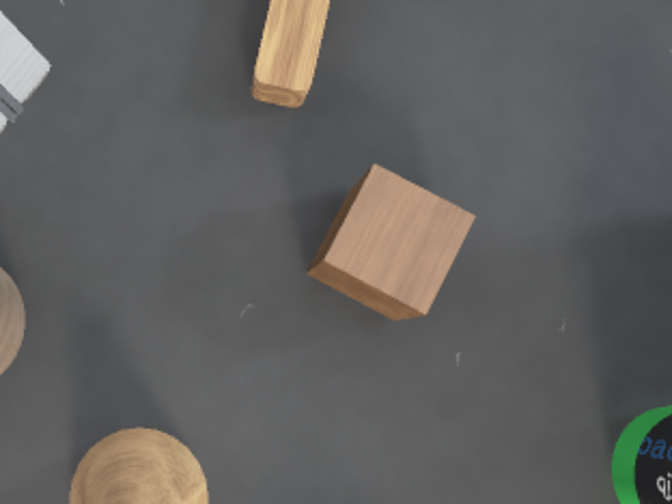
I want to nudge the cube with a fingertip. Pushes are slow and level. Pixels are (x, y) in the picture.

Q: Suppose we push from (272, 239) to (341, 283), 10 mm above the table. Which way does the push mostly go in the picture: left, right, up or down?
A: right

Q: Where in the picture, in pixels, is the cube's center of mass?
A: (384, 246)

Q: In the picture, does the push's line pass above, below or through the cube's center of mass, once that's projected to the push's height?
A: Below it

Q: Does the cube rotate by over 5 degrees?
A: Yes
